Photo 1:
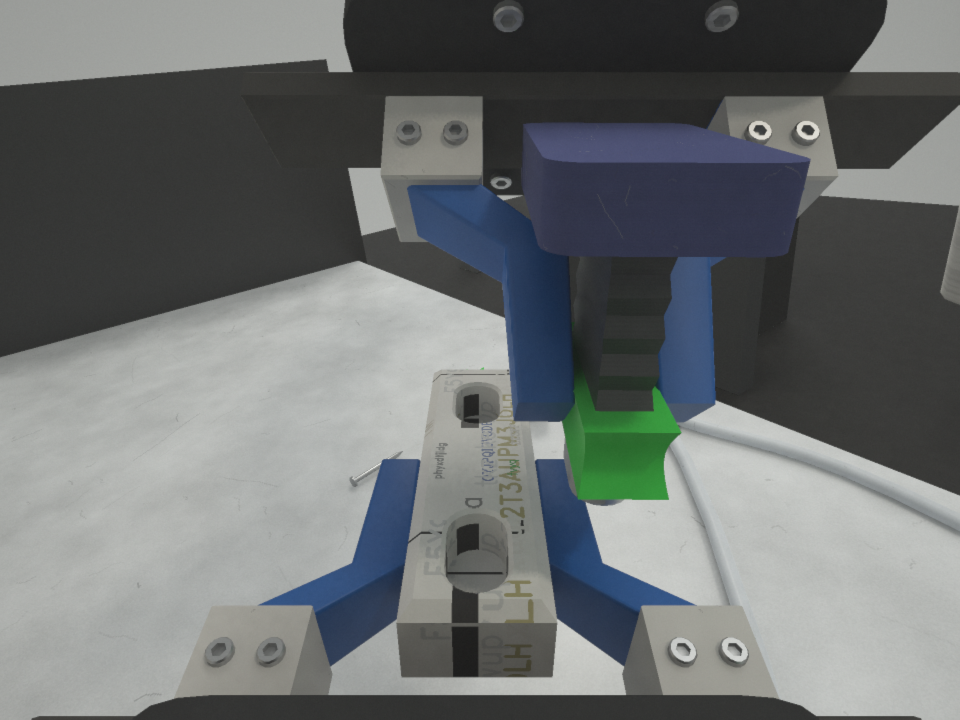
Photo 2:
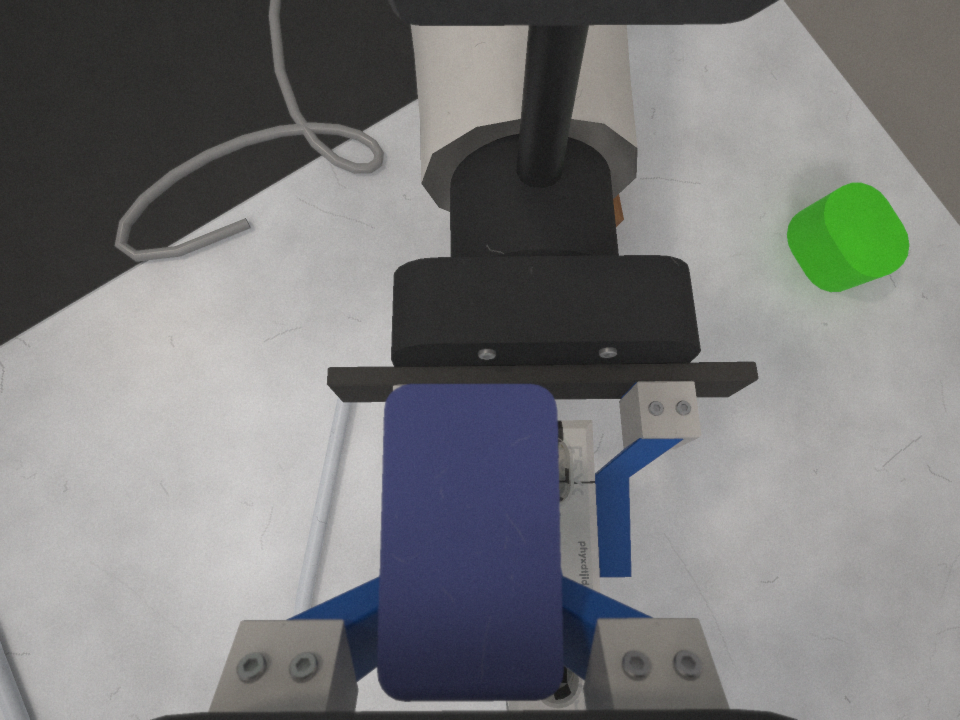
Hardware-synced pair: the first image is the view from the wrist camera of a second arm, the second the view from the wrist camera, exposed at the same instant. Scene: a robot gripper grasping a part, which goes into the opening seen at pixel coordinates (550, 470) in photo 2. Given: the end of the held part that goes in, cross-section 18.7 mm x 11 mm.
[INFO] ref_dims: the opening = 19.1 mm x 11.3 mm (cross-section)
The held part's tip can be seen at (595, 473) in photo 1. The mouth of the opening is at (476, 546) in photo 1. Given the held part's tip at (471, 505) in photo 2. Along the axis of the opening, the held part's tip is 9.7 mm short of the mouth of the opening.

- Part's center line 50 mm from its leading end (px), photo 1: (626, 196)
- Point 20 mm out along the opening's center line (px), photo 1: (476, 455)
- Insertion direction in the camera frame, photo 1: [0.00, 0.89, 0.45]
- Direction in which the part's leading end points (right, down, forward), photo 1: [0.00, 0.89, 0.45]
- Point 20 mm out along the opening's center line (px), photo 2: (561, 472)
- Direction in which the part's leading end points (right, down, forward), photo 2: [-0.01, 0.17, 0.99]
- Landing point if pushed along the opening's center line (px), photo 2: (471, 502)
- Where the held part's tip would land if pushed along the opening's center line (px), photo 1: (590, 514)

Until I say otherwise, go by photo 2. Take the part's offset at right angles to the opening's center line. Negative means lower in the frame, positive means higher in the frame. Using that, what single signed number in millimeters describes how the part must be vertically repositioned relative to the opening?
+8.8 mm

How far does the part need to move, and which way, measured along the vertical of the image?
8.8 mm toward the top

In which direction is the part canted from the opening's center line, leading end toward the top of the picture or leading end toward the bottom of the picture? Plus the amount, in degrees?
0 degrees
